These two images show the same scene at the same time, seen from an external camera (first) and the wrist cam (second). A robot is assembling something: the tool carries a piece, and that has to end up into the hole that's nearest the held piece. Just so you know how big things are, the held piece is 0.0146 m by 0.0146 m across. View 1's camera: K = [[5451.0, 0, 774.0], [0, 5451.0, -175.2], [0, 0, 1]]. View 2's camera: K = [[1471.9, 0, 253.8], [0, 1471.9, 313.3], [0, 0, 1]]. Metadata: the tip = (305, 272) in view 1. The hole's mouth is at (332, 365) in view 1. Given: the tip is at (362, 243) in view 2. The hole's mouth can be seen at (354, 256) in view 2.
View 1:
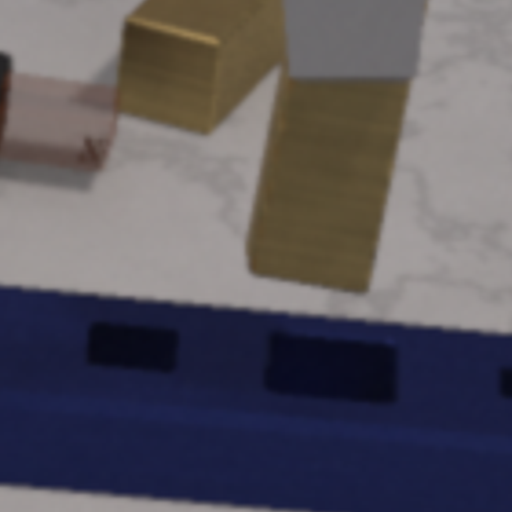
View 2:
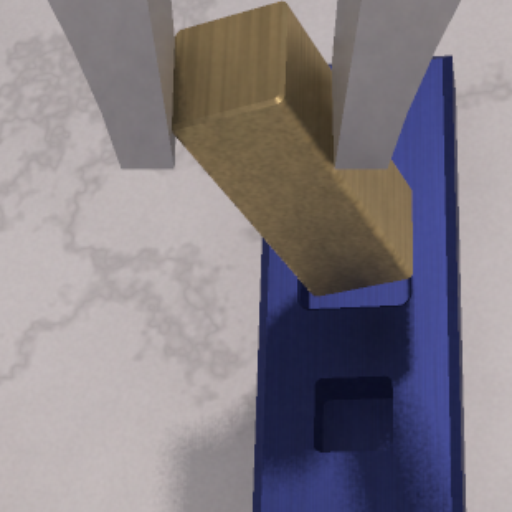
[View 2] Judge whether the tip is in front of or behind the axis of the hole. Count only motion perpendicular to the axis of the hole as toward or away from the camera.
In front
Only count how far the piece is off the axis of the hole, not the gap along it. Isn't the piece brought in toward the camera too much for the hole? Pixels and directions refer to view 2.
Yes
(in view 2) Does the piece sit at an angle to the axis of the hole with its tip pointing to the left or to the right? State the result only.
Right
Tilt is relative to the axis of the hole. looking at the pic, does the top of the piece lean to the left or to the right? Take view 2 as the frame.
left
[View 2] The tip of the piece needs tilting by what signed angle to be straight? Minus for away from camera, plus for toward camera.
-9°
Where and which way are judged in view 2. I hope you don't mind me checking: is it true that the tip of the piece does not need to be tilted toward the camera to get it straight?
Yes
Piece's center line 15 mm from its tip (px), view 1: (330, 151)
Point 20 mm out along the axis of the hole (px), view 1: (351, 220)
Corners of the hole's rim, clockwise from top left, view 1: (270, 328), (397, 340), (396, 403), (266, 391)
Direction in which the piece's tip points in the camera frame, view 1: [-0.21, 0.97, 0.12]
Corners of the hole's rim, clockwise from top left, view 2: (302, 211), (407, 205), (408, 303), (300, 307)
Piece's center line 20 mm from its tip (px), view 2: (303, 164)
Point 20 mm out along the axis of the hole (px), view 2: (337, 191)
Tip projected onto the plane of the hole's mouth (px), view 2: (373, 285)
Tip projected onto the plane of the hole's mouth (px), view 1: (293, 373)
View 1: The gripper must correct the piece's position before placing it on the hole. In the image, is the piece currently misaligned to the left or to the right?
To the left
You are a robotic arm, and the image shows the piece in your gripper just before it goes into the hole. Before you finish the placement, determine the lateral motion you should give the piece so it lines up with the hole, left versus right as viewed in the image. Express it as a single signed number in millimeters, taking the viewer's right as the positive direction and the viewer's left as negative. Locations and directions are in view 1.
+5 mm
